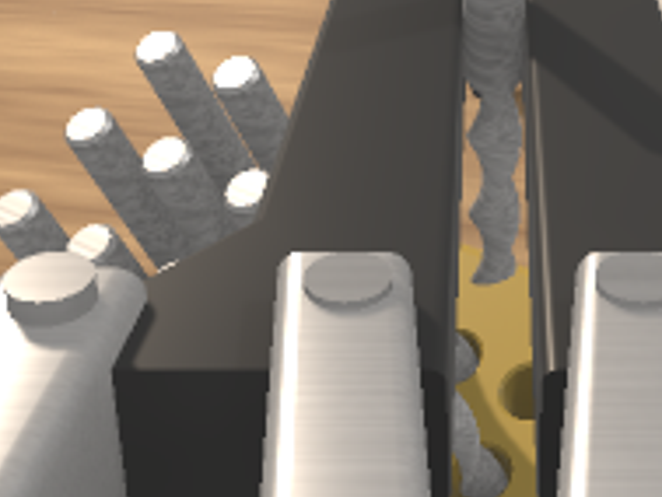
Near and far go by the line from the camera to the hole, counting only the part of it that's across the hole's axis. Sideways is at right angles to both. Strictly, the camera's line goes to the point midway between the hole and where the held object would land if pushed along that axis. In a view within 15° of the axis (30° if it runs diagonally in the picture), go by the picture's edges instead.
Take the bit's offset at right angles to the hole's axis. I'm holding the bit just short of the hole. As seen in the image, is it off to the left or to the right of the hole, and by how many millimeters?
To the right, 1.6 mm
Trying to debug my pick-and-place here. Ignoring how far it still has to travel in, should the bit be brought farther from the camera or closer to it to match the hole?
Closer
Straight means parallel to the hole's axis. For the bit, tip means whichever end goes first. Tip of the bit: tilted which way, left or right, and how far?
12° to the left
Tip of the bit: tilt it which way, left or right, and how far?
12° to the right
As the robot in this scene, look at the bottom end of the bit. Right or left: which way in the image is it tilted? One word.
left
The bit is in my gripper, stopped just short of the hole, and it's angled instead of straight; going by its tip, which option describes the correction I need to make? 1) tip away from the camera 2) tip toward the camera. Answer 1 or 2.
2
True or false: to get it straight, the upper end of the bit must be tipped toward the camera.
False
